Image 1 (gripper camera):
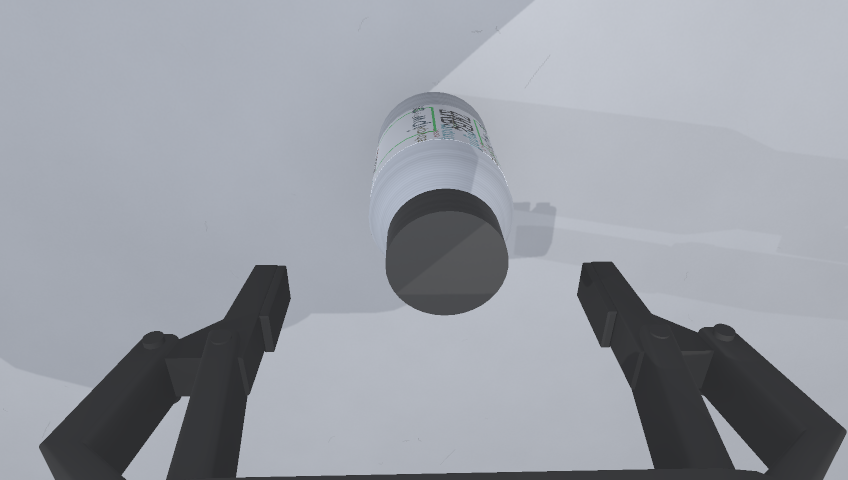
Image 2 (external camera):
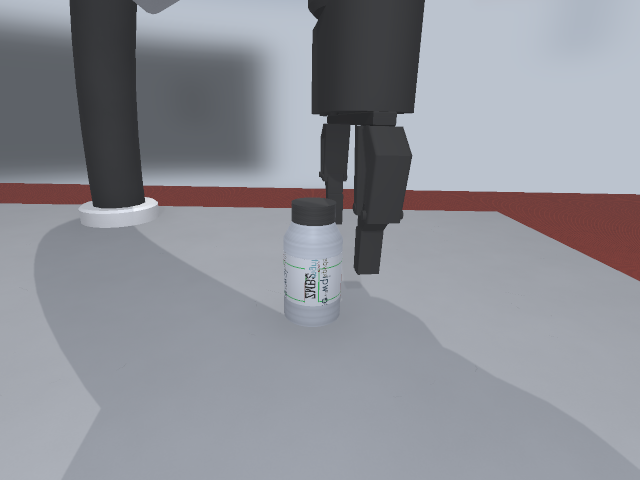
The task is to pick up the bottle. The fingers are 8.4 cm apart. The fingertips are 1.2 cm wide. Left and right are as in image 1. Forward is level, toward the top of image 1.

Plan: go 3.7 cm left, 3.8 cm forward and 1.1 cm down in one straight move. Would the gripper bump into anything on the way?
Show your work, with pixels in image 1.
Path of the gripper's tip: [435, 280] to [296, 142]
Height above the table: 5.0 cm to 3.9 cm
After 3.2 cm, a finger hits the bottle at [506, 203].
Answer: Yes
